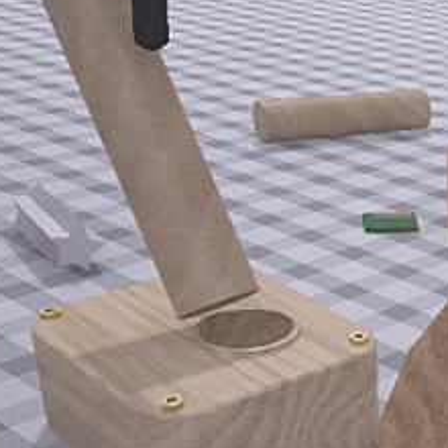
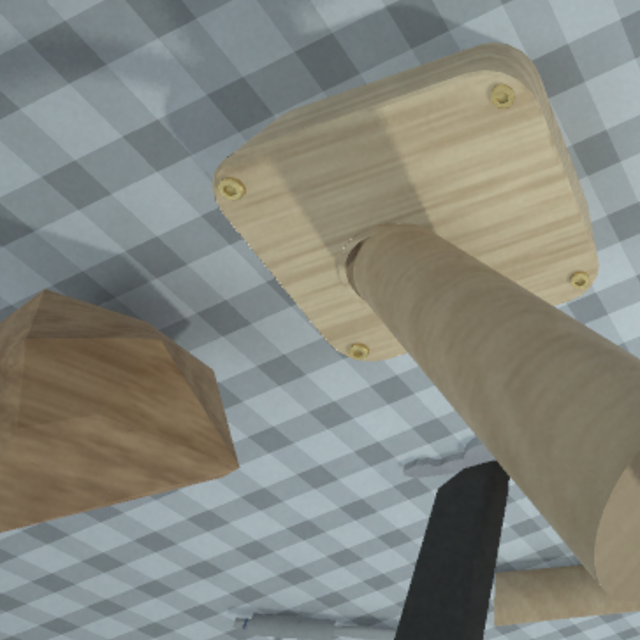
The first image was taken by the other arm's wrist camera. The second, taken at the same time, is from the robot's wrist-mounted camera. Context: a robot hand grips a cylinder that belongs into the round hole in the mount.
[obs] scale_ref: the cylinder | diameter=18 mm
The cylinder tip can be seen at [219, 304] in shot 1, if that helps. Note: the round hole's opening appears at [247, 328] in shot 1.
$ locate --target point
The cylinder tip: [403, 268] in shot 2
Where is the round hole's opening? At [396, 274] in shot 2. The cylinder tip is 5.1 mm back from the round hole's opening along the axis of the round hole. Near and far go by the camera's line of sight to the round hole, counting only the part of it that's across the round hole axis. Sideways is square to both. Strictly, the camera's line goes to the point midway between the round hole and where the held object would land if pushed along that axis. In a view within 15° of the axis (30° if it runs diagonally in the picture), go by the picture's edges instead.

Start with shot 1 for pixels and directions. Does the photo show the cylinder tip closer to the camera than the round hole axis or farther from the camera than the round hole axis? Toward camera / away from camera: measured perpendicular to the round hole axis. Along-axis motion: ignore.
Farther

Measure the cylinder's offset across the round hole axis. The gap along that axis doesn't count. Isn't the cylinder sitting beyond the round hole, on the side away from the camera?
Yes

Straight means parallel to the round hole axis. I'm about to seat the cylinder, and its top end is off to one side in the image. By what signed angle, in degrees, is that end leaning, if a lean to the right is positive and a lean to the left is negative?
-17°

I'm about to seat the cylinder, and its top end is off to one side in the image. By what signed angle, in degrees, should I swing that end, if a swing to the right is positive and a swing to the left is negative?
17°

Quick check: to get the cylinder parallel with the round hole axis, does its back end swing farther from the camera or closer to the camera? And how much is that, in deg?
Closer, 29°

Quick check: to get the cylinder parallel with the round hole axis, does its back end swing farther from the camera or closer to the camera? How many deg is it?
Closer, 29°
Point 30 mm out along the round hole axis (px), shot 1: [236, 197]
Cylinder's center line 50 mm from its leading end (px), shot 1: [127, 87]
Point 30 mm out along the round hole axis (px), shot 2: [355, 381]
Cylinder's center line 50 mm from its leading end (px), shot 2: [530, 378]
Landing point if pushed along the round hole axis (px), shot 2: [408, 254]
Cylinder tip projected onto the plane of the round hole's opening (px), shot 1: [221, 325]
